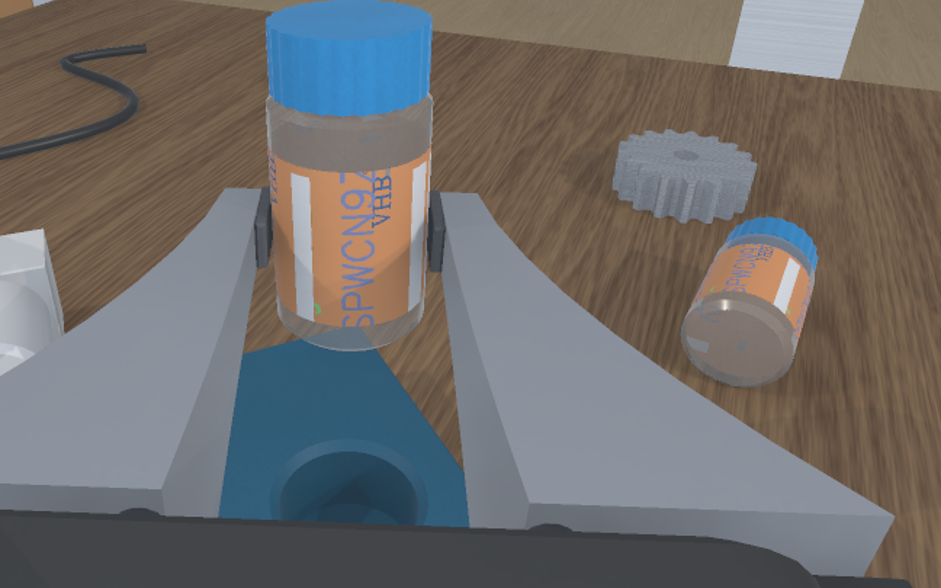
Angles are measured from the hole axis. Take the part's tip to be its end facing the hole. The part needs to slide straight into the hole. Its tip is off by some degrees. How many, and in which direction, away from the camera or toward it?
2 degrees, toward the camera.

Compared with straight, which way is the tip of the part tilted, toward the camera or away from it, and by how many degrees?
Toward the camera, 2°

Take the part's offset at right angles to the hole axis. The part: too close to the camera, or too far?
Too far

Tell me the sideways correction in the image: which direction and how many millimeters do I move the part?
Left, 0.7 mm

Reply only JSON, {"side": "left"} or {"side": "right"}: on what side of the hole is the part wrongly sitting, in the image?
{"side": "right"}

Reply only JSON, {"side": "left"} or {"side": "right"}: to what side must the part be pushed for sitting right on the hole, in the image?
{"side": "left"}
